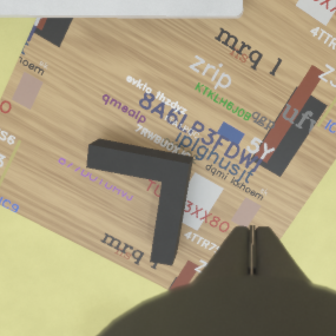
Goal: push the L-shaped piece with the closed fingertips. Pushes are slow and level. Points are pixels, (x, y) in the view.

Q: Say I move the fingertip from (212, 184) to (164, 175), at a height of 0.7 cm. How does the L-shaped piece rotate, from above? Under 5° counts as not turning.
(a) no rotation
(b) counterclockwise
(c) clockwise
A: b
